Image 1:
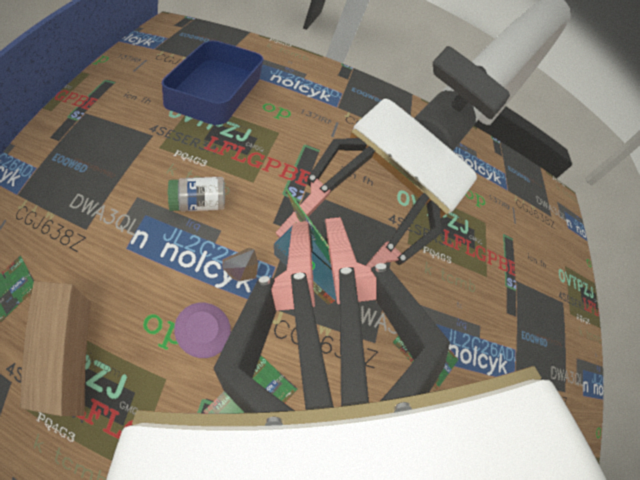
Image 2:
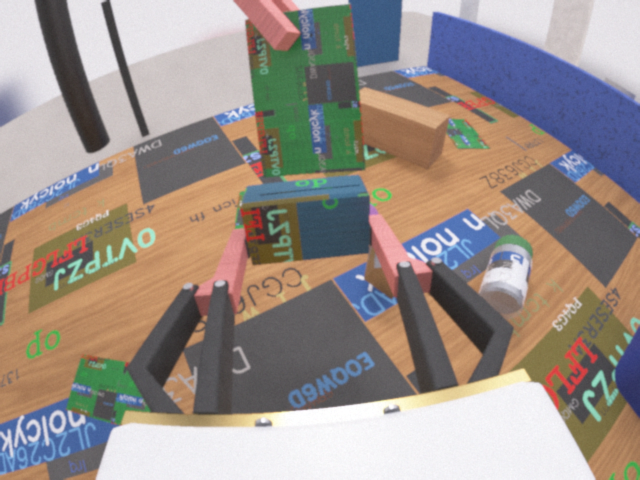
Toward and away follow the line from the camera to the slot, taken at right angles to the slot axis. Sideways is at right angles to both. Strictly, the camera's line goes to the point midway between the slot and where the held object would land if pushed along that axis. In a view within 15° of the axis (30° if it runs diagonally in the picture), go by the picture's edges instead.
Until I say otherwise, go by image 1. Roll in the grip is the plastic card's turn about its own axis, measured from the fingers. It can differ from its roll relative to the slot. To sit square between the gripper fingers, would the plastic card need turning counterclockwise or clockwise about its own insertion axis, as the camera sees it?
Clockwise

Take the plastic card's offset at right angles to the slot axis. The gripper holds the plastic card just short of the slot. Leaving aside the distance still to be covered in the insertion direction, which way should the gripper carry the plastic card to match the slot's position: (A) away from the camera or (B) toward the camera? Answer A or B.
B

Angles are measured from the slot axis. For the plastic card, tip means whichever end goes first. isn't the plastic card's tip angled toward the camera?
no

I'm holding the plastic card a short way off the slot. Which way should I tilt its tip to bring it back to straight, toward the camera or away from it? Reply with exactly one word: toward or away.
toward

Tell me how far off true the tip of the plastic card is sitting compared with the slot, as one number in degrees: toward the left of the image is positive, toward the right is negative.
-3°

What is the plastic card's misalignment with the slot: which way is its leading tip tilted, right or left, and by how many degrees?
Right, 3 degrees

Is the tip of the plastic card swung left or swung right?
It's swung right.

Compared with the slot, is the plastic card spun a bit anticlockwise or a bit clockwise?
clockwise
